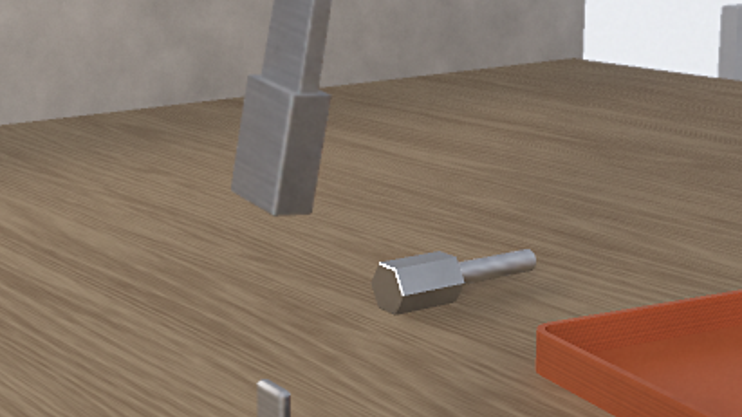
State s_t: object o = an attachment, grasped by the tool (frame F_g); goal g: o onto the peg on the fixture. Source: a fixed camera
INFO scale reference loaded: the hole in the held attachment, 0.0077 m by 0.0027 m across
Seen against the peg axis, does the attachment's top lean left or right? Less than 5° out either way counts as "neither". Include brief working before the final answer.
Leading end at [270, 202]
20 mm back along its center line: [291, 70]
If it were straight, that would be at [269, 67]
The difference has a component of 21.9 px right
At about 6.97 px/mm, that's 21.9 / 6.97 = 3.1 mm
Its top leans asin(3.1 / 20) = 9° that way, so its leading end points left
Final answer: Right

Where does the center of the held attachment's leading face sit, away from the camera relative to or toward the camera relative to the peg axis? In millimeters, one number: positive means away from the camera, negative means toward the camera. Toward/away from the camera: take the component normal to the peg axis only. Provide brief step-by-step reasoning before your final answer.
Leading end at [270, 202], peg at [273, 385]
Gap along the axis ≈ 26.9 mm
Pushed straight on, it lands at [271, 376]
Its miss has a component of 8.5 px away from the camera
Scale that way ≈ 2.41 px/mm
Offset = 8.5 / 2.41 = 3.5 mm
Final answer: 3.5

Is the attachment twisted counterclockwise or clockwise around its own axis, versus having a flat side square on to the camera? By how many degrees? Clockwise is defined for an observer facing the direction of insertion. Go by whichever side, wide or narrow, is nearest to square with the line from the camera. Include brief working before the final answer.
Across its leading end, its midline runs from [250, 203] to [290, 202]
Square to the camera, that would run from [246, 199] to [294, 206]
So it's rolled about 36° counterclockwise
Final answer: 36° counterclockwise

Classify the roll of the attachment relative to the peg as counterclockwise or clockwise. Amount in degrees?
2° counterclockwise
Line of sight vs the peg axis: 69°
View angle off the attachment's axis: 74°
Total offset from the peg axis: 3.6 mm
